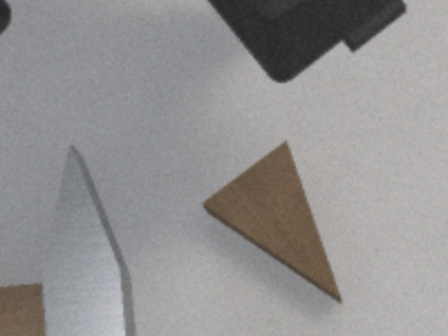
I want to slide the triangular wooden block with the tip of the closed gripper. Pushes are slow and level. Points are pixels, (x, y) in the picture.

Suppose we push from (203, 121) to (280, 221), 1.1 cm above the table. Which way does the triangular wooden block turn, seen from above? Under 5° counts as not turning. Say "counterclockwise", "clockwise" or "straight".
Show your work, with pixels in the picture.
In the picture, it goes mostly down.
The center of mass is at (277, 218).
The push's line passes through the center of mass.
Pushing down, through the center of mass, slides it with almost no turn.
Answer: straight
